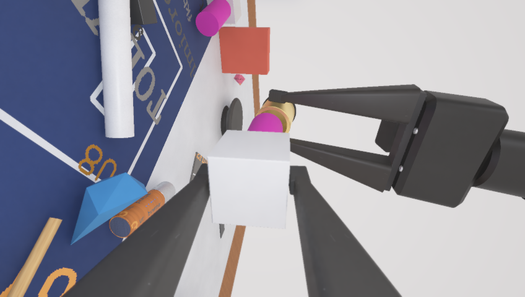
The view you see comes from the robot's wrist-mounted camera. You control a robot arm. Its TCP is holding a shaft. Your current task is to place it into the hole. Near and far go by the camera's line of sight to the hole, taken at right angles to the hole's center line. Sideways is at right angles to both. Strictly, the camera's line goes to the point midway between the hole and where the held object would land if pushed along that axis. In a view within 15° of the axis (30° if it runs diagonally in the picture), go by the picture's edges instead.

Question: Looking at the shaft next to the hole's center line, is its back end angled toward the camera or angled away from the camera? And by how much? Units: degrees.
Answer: toward, 5°
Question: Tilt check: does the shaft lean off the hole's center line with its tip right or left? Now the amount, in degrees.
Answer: left, 5°
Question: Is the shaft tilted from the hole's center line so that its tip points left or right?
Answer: left
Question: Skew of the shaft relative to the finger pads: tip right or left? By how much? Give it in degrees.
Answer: right, 4°
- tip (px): [266, 128]
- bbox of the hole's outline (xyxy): [256, 109, 286, 139]
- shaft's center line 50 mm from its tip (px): [259, 152]
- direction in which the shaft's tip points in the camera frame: [0.10, -0.37, 0.92]
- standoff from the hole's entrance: 16.2 mm
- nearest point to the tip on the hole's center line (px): [268, 131]
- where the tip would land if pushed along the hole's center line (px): [269, 122]
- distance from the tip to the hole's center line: 2.5 mm
